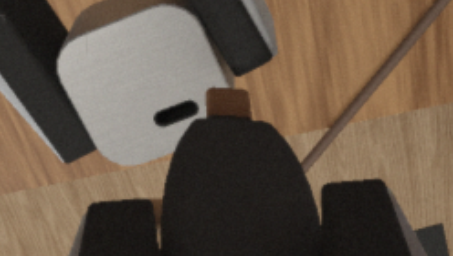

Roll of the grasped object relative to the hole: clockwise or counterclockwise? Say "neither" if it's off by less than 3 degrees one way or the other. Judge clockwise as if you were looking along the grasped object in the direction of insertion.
clockwise
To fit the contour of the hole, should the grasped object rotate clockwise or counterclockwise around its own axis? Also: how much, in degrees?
counterclockwise, 27.5 degrees
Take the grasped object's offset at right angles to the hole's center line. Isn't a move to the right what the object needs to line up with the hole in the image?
No
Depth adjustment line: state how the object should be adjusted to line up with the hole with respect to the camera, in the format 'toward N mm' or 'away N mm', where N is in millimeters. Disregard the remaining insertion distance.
away 7 mm
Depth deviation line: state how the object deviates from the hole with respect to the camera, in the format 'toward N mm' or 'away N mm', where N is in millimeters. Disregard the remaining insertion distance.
toward 7 mm
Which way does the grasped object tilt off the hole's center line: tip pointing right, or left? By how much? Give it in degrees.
left, 3.0 degrees
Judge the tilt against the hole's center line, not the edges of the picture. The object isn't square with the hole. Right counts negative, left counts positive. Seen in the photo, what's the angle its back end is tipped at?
-3.0°
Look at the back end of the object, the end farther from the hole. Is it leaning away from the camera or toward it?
Away
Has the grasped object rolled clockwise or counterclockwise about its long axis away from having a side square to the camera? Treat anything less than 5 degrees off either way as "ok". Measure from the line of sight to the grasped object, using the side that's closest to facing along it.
clockwise
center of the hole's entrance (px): (176, 113)
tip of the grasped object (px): (227, 93)
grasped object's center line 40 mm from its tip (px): (240, 244)
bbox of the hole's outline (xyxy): [155, 102, 196, 124]
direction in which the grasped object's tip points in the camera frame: [-0.07, -0.50, 0.86]
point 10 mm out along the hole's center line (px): (172, 138)
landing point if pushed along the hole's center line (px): (227, 80)
